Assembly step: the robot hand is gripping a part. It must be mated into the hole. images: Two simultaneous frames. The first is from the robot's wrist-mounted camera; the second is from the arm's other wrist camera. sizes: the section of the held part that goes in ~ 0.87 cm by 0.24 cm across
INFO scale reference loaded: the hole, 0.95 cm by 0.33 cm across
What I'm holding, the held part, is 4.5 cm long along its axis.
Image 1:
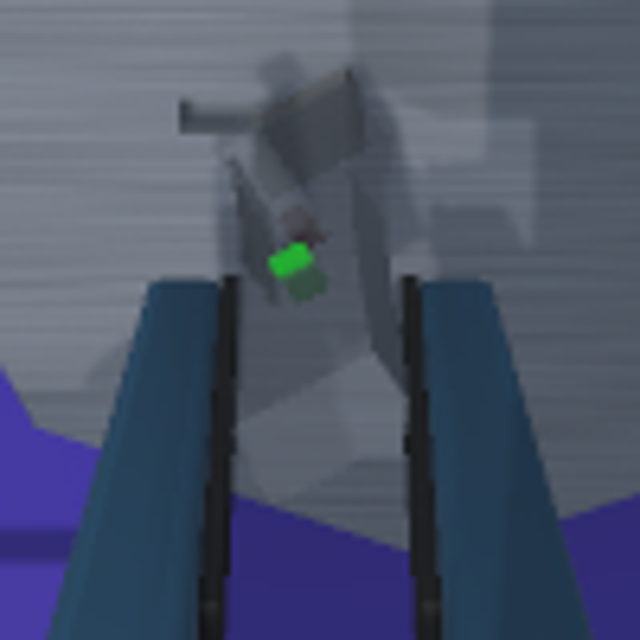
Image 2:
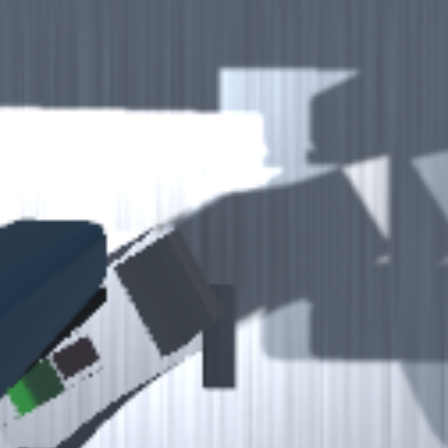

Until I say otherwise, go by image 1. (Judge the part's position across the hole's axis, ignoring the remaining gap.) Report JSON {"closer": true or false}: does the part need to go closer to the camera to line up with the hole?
{"closer": false}
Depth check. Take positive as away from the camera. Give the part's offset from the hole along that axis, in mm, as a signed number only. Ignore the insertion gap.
-2.6
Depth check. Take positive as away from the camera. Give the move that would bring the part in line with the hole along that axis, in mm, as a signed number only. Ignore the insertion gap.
+2.6
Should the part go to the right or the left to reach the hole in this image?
The left
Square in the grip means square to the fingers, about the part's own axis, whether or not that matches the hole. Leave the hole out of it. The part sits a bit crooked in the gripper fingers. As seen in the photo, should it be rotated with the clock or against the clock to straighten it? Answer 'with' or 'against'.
with
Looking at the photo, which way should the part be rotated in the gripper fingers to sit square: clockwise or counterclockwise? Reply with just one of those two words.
clockwise
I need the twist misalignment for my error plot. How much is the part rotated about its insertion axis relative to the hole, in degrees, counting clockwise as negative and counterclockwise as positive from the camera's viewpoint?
31°
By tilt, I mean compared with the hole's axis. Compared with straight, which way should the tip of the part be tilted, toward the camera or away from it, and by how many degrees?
Toward the camera, 4°
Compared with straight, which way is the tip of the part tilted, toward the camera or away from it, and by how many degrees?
Away from the camera, 4°
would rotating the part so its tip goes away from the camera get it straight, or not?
no
